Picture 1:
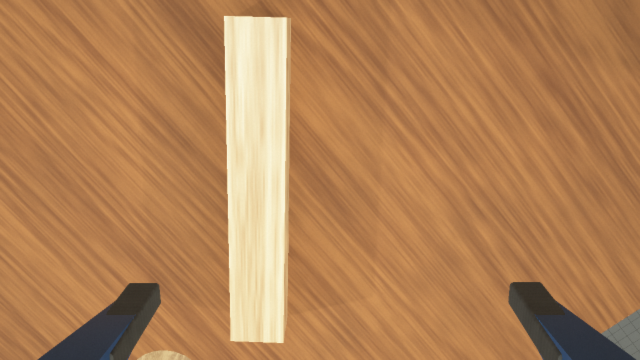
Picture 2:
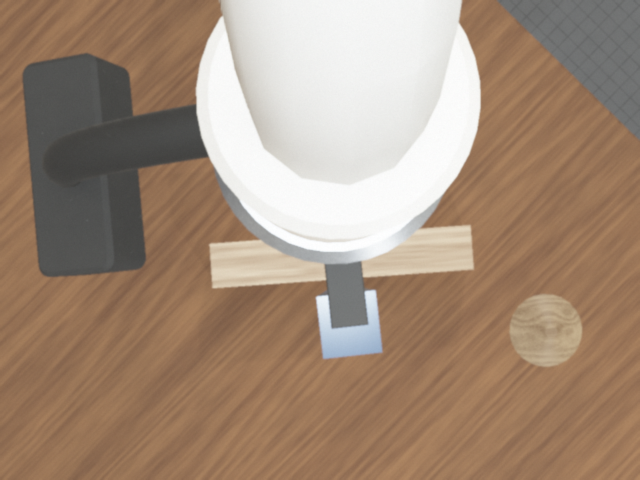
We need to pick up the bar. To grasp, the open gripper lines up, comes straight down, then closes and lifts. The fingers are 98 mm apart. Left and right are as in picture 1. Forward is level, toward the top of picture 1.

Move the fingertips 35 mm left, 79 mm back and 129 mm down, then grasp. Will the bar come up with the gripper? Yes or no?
Yes

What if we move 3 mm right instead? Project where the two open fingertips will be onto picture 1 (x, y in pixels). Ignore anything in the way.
(169, 293) and (517, 293)
